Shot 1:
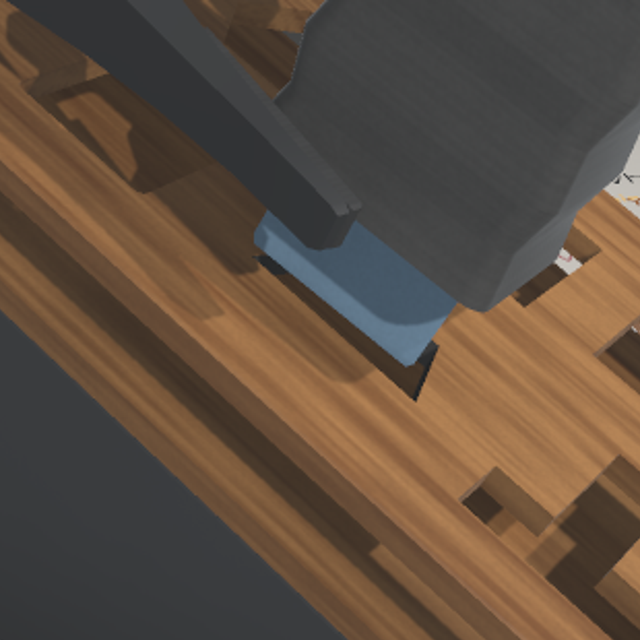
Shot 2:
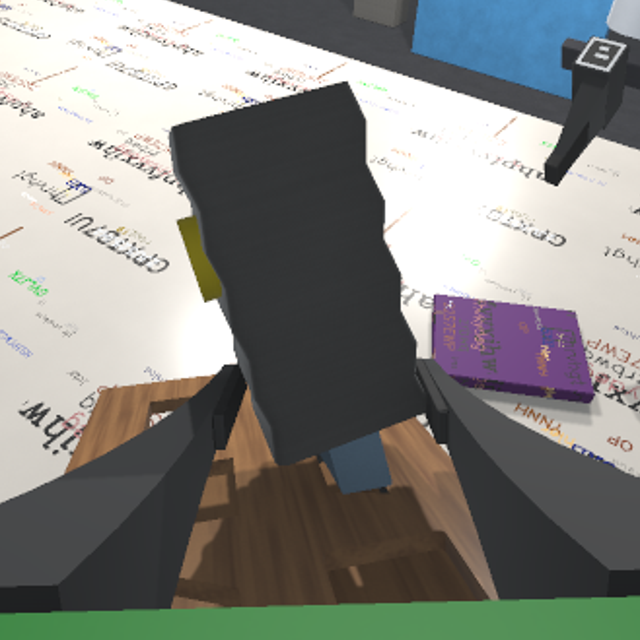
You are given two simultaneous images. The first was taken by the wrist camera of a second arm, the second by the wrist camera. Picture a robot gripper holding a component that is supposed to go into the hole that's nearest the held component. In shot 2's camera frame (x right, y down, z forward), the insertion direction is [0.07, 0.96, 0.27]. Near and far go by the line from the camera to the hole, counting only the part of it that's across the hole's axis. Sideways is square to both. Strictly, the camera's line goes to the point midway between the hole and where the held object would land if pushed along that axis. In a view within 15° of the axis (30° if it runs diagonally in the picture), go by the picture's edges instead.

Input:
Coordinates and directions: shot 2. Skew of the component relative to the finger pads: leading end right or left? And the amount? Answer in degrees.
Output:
13° right

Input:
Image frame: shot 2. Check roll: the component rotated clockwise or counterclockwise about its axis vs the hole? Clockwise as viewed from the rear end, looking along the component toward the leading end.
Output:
Counterclockwise

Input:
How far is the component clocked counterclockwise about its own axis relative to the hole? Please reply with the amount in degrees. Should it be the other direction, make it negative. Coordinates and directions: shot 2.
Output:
4

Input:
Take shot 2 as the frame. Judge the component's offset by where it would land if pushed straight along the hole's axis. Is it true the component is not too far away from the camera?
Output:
Yes

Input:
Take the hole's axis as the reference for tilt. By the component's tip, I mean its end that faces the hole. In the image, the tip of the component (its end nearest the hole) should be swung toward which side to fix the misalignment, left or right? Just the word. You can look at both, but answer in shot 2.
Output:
left

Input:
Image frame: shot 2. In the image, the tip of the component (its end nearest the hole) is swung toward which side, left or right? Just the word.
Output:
right

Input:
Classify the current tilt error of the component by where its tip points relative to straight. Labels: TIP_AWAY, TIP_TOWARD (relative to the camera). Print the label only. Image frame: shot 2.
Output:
TIP_AWAY

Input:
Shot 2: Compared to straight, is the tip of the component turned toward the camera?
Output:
No
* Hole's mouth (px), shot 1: (358, 312)
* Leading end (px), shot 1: (345, 295)
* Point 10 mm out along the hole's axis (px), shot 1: (386, 265)
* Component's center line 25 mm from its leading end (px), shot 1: (433, 161)
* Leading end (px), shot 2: (351, 466)
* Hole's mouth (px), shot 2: (346, 465)
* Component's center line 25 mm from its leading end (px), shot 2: (327, 383)
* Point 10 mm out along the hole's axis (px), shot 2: (344, 432)
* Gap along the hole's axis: 1.3 mm
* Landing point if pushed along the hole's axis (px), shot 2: (351, 470)
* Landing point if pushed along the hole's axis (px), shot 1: (341, 301)

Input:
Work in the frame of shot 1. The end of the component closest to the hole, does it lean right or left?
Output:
It leans left.

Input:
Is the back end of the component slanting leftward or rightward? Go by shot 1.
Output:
It slants rightward.
